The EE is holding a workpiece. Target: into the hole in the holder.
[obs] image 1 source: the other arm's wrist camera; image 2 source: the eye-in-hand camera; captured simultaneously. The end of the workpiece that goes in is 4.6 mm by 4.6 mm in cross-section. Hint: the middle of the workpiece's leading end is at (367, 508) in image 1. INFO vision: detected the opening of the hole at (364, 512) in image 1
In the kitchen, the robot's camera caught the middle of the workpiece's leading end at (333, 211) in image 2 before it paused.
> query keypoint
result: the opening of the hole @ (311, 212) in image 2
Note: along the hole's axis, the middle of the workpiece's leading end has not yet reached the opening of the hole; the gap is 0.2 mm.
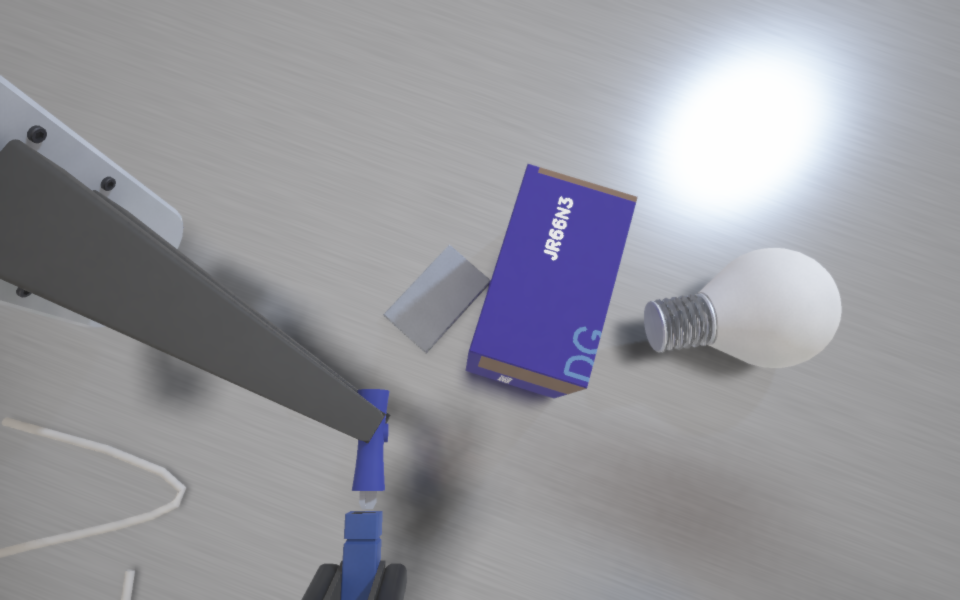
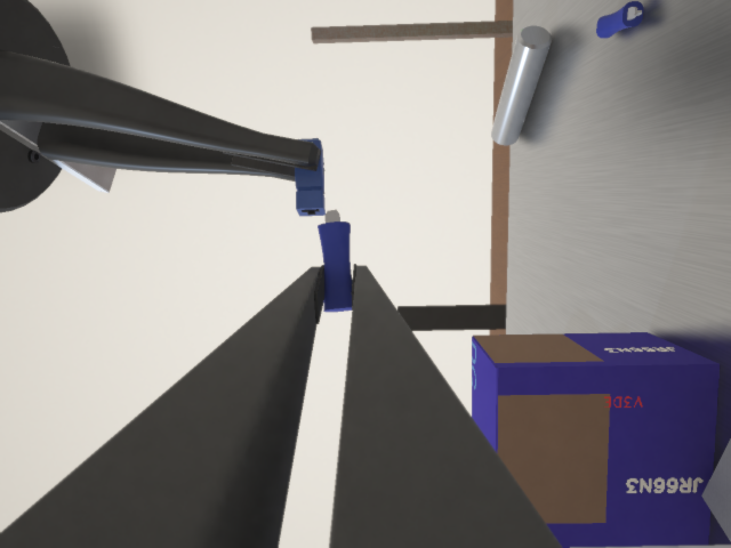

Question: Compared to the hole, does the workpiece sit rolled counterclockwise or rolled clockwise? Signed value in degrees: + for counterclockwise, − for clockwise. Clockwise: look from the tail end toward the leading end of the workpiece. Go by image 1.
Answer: 8.8
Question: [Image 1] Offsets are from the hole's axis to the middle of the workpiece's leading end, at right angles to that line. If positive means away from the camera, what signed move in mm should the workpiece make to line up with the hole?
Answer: -7 mm
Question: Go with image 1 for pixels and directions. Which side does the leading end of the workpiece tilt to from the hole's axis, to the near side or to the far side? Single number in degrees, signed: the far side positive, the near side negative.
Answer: -2.3
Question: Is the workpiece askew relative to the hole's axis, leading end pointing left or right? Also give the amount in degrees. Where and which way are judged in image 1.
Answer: 0.3 deg left
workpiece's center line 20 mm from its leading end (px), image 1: (371, 434)
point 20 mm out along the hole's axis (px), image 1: (368, 434)
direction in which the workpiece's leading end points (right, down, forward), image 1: [0.00, 0.96, -0.28]
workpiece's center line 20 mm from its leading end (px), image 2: (337, 272)
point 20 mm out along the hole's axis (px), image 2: (312, 273)
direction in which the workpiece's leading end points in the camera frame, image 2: [-0.09, -0.98, 0.18]
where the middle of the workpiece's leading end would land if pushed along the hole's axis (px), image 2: (333, 210)
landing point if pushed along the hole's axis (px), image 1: (367, 509)
